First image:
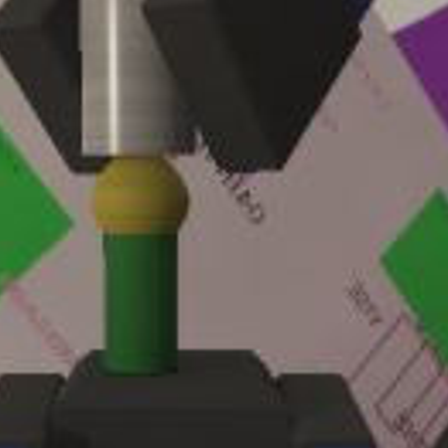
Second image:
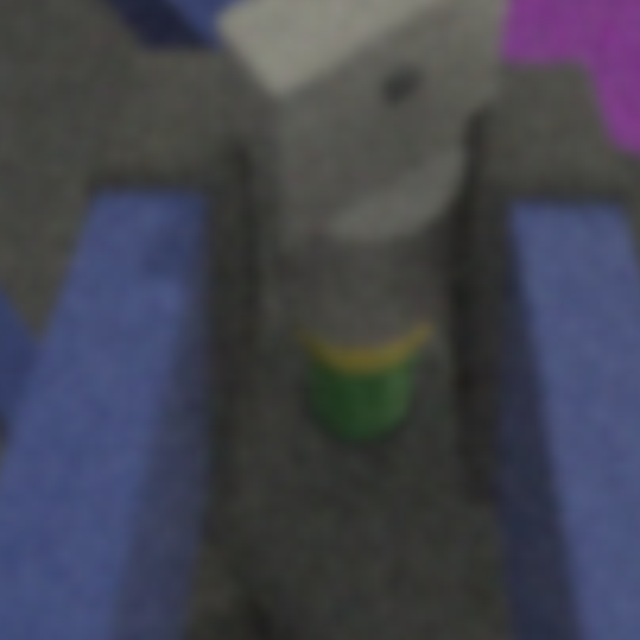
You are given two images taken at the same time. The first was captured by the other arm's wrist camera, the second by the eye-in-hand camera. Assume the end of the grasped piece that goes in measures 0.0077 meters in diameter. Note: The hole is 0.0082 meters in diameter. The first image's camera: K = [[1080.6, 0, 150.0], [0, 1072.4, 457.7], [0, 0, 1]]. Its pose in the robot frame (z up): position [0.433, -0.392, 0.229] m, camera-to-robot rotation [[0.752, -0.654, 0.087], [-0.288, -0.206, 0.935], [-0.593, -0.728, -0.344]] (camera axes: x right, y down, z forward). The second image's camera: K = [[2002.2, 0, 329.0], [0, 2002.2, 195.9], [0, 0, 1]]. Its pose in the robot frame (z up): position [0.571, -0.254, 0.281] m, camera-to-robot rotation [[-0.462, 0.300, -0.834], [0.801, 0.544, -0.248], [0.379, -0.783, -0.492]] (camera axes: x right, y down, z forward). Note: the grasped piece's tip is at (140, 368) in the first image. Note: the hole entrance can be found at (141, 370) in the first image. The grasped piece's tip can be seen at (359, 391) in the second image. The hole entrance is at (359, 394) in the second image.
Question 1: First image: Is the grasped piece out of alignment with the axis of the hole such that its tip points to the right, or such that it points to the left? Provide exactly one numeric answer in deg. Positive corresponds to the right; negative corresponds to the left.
0
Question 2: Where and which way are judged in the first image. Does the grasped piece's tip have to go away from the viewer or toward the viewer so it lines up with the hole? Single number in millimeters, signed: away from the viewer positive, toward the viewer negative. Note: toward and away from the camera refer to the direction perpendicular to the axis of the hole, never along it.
+0.2
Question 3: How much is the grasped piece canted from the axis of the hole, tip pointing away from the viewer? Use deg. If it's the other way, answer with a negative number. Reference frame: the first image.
0
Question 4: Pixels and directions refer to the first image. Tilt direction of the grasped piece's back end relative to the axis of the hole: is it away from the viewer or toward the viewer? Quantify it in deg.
0 degrees
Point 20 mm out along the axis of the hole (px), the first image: (140, 178)
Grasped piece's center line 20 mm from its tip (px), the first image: (140, 177)
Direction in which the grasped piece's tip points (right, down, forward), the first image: [0.00, 0.97, 0.25]
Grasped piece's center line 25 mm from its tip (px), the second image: (361, 248)
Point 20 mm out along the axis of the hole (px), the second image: (362, 285)
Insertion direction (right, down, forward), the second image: [0.00, 0.45, 0.89]
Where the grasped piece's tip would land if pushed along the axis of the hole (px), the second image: (359, 392)
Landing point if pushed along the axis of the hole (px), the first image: (140, 370)
